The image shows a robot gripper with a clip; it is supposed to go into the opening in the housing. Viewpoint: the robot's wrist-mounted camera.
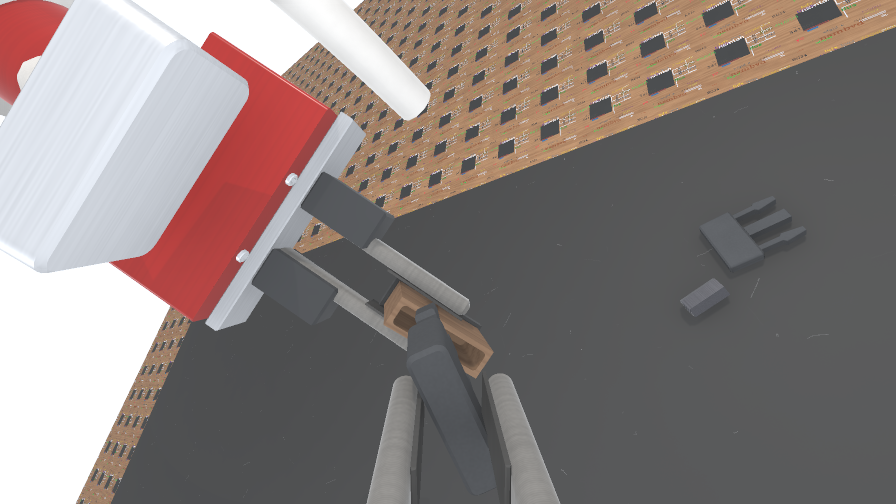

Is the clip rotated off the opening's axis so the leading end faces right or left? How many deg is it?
Right, 4°
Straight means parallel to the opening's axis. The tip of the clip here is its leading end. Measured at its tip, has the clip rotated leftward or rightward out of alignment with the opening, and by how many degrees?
Rightward, 4°
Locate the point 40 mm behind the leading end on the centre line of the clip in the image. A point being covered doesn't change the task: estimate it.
(456, 413)
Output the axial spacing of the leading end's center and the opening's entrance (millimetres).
7 mm
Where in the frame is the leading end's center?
(443, 346)
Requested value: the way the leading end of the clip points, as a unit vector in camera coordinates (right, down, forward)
[-0.08, -0.16, 0.98]
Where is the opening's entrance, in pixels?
(440, 338)
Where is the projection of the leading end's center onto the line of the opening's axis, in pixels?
(443, 346)
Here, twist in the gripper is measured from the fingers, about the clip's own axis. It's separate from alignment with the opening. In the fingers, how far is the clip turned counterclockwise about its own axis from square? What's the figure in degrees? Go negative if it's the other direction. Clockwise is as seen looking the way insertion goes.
+23
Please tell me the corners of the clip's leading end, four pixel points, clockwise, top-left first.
(415, 310), (434, 301), (470, 380), (452, 388)
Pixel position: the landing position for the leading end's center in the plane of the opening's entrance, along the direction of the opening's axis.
(440, 338)
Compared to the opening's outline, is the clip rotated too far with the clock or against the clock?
with
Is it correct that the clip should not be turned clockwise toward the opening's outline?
Yes
